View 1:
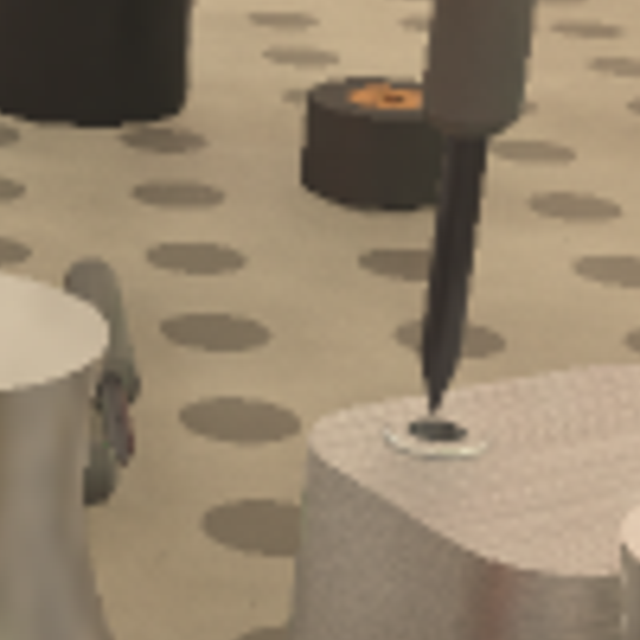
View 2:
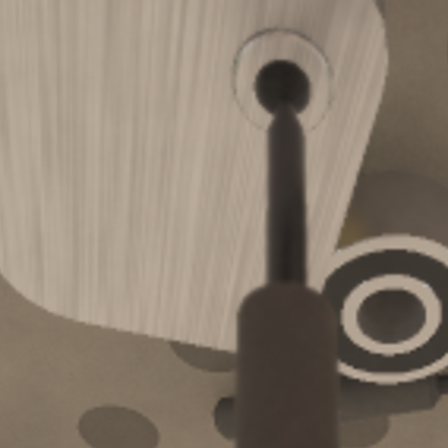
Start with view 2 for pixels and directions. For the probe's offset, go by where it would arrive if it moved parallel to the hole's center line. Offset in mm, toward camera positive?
1 mm
